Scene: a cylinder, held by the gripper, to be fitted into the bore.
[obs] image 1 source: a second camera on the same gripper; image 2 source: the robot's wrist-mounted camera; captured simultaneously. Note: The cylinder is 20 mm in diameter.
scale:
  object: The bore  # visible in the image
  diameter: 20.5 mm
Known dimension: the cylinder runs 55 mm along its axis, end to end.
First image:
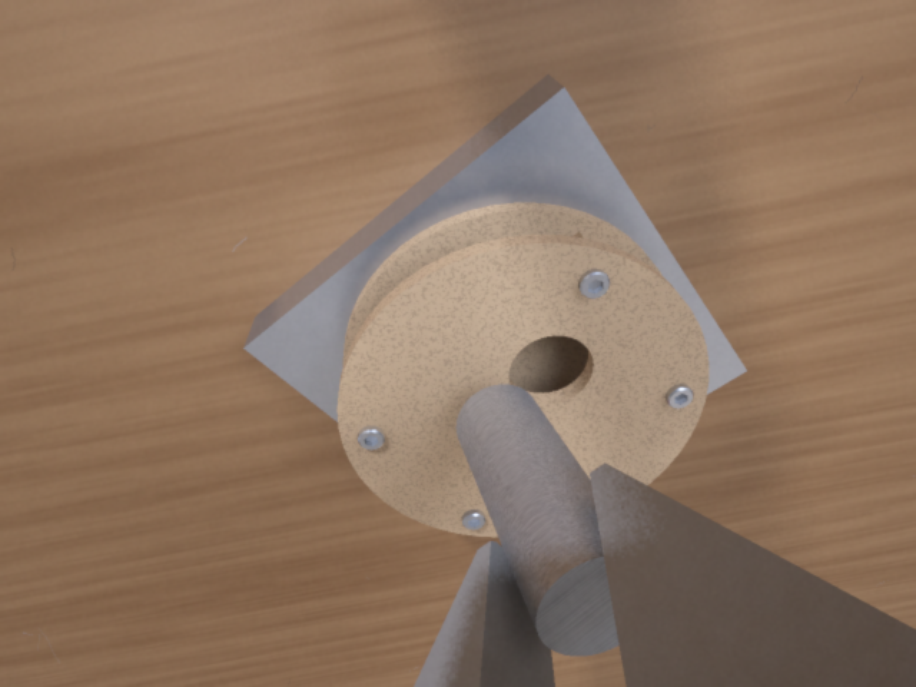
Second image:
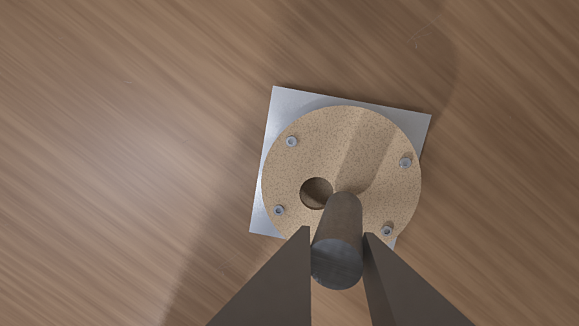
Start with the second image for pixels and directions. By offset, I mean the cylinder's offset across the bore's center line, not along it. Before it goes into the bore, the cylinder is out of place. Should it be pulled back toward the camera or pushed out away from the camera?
Pulled back
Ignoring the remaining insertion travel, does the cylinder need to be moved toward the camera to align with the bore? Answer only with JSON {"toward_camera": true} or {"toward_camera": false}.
{"toward_camera": true}
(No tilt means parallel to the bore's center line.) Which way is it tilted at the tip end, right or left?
right
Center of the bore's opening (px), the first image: [551, 371]
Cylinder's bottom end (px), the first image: [498, 422]
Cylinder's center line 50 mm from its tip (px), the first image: [584, 581]
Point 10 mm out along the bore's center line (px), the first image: [561, 397]
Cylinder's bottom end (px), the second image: [343, 208]
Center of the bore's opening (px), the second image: [316, 193]
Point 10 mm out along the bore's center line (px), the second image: [317, 199]
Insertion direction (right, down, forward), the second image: [0.05, -0.18, 0.98]
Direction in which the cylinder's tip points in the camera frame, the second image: [0.27, -0.19, 0.94]
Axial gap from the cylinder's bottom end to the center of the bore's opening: 8.6 mm
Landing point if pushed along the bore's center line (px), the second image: [341, 203]
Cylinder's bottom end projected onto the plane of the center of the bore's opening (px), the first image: [492, 399]
